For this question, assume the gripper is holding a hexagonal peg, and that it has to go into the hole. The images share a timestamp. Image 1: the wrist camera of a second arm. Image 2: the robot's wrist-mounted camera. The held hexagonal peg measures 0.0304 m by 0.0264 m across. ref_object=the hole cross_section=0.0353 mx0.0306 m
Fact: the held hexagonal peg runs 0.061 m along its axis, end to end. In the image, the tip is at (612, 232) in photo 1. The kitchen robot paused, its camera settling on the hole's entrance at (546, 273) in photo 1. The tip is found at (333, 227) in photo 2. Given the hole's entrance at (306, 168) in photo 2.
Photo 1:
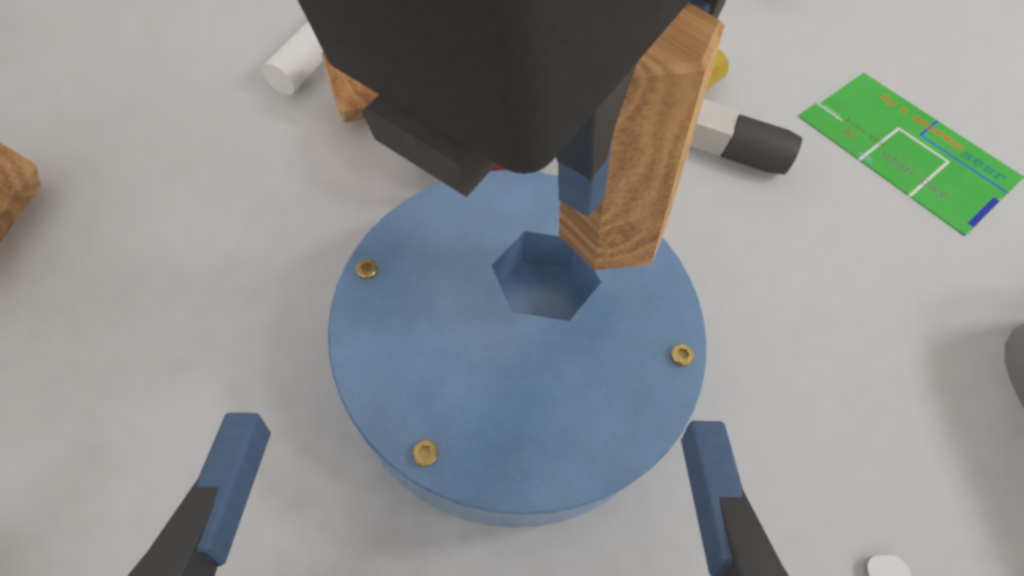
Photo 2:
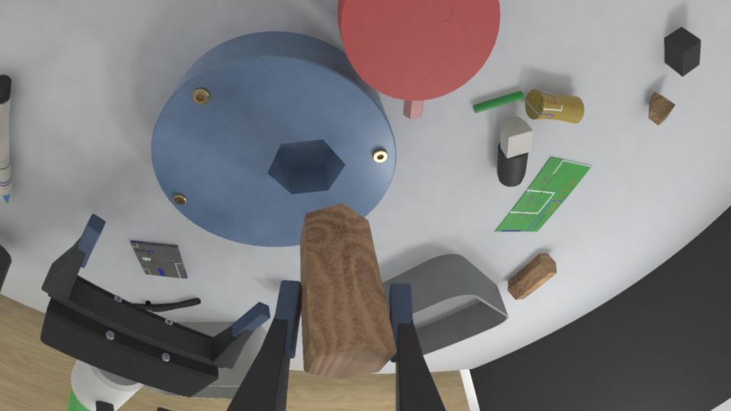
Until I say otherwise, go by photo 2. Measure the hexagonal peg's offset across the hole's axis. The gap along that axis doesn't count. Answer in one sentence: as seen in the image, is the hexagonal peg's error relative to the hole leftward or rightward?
Its error is rightward.

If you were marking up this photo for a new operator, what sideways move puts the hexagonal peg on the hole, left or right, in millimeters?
Left, 10.0 mm

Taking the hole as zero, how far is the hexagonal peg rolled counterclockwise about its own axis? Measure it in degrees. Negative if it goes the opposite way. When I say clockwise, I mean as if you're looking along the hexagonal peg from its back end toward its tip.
13

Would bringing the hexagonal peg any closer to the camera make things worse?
No

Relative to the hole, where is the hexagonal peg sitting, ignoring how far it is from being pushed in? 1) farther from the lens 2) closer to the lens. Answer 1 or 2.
1

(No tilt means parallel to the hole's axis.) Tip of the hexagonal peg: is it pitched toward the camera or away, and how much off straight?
Away, 7°

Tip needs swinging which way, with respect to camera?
Toward the camera.
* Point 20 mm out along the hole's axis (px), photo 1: (554, 238)
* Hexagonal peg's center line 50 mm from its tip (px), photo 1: (638, 75)
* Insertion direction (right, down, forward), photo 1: [-0.06, 0.50, 0.86]
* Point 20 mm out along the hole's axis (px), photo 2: (307, 202)
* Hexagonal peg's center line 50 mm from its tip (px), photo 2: (345, 336)
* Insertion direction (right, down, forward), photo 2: [-0.15, -0.75, 0.65]
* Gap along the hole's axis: 24.7 mm
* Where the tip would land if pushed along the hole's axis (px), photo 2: (329, 186)
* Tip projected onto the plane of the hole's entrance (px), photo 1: (595, 276)

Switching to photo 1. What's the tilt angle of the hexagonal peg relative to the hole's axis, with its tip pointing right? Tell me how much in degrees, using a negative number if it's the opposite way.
7

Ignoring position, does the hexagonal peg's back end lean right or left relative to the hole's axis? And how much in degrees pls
Left, 7°
